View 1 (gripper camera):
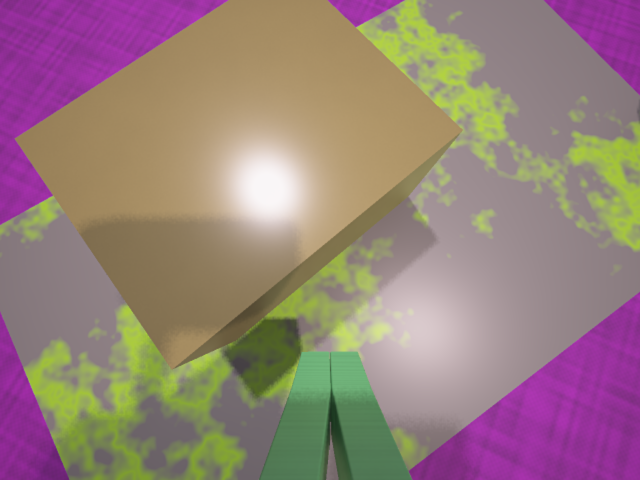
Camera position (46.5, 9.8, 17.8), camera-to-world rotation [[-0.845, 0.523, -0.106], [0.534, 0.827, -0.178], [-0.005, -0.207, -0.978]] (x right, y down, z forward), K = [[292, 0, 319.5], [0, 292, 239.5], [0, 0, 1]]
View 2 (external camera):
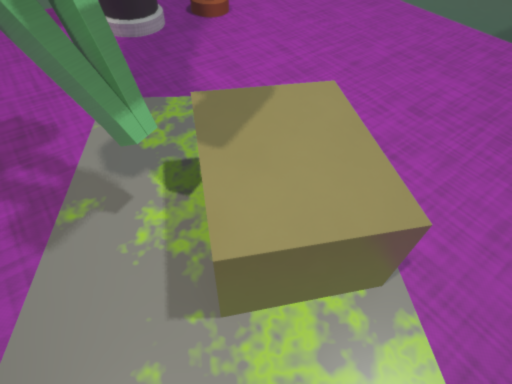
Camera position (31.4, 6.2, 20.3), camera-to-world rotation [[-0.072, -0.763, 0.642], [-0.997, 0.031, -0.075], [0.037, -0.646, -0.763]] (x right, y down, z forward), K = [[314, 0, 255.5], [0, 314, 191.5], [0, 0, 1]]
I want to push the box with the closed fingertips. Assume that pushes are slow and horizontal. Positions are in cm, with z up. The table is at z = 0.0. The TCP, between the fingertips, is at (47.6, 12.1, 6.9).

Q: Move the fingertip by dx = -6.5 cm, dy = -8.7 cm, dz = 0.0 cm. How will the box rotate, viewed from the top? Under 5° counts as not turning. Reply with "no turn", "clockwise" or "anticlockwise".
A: anticlockwise

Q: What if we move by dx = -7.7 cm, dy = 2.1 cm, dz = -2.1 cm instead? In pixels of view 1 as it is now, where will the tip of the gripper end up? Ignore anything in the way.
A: (503, 305)

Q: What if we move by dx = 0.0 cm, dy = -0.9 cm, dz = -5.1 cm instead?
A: (317, 335)
